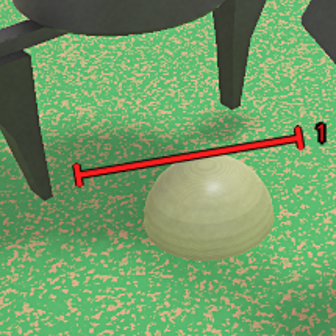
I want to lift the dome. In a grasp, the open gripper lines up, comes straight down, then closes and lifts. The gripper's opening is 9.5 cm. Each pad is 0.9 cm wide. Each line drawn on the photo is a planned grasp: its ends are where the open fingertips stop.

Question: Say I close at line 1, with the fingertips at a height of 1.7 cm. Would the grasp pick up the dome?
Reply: No.
